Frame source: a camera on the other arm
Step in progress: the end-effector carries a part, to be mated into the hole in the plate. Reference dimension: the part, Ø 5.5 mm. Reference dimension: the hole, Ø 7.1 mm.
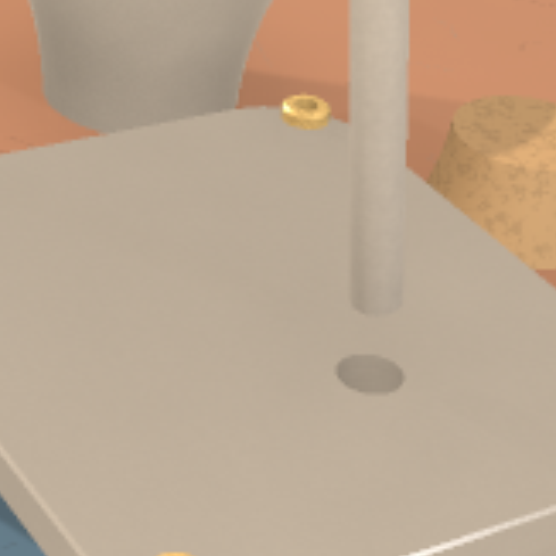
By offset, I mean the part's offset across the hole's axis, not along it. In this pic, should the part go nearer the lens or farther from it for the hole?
Nearer
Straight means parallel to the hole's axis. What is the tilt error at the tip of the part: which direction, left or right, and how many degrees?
Right, 7°
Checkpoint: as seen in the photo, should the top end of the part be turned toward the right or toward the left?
right
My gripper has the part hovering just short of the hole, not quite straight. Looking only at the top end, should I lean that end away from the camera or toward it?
Away from the camera.
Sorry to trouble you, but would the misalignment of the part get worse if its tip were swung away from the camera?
Yes
